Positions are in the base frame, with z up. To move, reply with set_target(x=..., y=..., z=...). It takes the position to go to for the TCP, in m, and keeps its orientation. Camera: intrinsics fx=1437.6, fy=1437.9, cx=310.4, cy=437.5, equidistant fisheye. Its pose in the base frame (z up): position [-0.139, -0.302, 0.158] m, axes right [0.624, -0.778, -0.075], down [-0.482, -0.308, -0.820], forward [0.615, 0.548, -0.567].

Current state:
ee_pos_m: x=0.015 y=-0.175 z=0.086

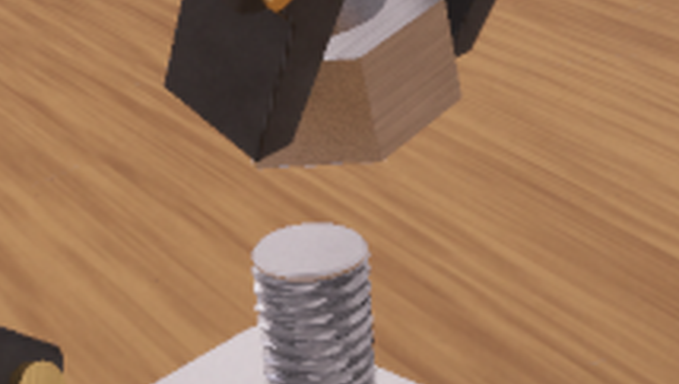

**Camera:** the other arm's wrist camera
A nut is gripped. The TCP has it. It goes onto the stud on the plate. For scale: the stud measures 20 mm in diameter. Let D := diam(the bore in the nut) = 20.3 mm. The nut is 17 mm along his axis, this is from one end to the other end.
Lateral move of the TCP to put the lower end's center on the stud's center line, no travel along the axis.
set_target(x=0.019, y=-0.163, z=0.086)
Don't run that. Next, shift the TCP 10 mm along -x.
set_target(x=0.005, y=-0.175, z=0.086)
